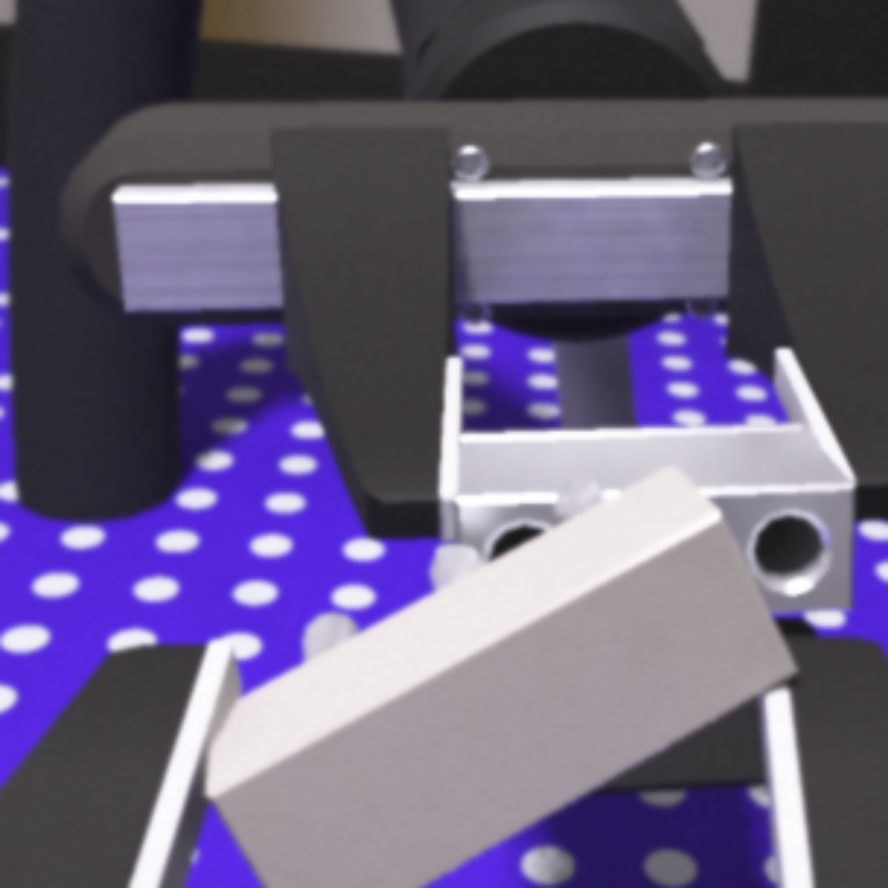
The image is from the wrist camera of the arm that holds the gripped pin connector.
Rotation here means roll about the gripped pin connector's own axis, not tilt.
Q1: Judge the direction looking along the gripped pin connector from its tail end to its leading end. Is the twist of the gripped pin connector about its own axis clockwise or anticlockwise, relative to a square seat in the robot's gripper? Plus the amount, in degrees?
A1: 25° anticlockwise
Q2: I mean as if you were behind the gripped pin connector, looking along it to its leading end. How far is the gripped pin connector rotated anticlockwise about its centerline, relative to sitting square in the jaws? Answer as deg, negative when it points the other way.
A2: 25
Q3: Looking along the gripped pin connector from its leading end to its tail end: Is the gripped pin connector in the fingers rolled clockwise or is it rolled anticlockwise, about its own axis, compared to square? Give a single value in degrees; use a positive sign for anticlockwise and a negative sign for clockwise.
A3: -25
